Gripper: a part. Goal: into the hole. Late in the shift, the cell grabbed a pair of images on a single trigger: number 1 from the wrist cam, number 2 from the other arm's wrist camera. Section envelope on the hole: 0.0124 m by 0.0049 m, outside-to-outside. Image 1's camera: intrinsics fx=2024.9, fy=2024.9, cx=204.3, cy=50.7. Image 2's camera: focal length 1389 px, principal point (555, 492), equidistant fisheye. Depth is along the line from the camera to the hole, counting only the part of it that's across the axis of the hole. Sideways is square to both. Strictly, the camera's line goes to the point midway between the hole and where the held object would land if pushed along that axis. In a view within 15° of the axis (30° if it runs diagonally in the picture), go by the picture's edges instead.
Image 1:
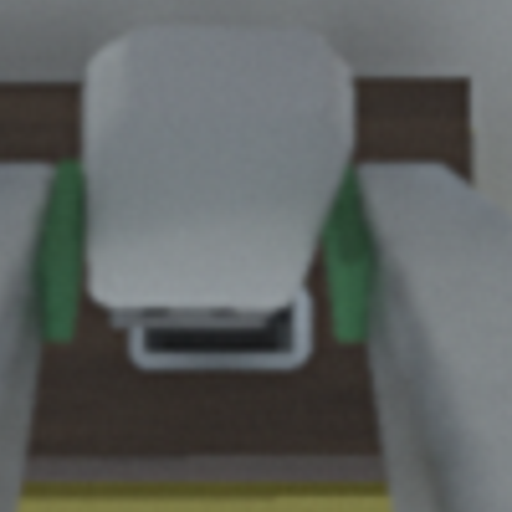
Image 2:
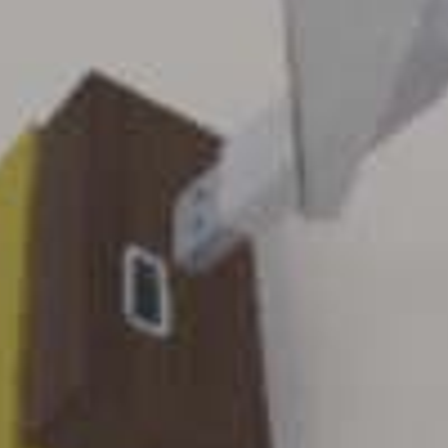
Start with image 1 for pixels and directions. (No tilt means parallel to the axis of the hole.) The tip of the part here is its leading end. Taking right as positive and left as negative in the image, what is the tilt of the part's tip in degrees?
-5°
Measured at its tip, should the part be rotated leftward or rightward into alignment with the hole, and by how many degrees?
Rightward, 5°
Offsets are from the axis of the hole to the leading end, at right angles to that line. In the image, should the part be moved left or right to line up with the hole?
Right
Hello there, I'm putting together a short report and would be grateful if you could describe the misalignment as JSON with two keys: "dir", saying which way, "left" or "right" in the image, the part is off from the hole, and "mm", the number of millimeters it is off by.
{"dir": "left", "mm": 2.1}
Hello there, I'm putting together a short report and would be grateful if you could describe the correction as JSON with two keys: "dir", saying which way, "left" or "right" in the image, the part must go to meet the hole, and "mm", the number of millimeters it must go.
{"dir": "right", "mm": 2.1}
